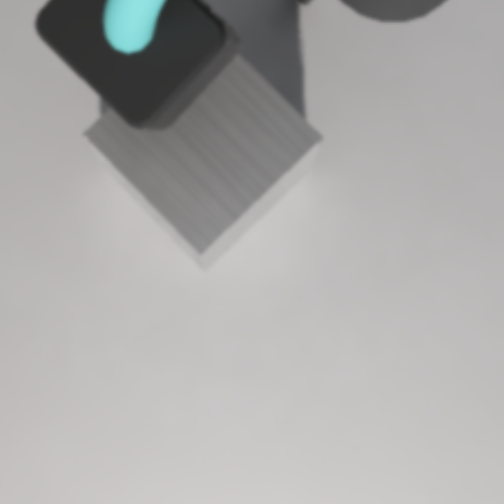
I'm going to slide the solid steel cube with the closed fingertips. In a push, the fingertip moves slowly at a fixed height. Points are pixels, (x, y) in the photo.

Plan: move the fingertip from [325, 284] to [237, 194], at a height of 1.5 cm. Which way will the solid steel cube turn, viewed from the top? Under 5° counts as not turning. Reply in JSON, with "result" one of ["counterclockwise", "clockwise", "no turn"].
{"result": "no turn"}
